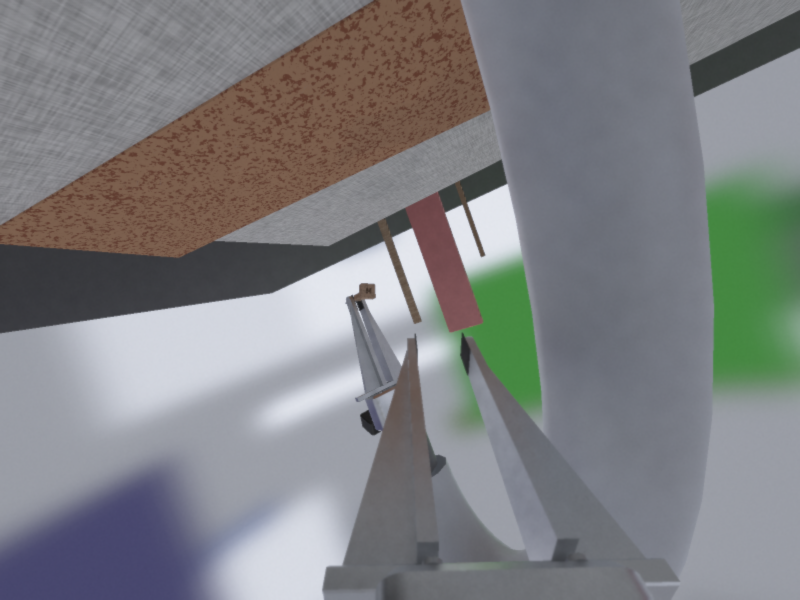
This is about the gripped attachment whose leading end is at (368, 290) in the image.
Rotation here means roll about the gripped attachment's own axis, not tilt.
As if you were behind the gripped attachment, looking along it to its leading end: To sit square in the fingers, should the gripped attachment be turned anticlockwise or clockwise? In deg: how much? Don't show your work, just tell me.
clockwise, 18°

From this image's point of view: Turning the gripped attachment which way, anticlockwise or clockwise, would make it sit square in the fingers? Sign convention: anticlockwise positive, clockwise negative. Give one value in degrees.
18

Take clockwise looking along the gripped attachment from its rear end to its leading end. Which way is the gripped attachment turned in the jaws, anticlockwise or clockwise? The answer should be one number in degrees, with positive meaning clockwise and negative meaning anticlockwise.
-18
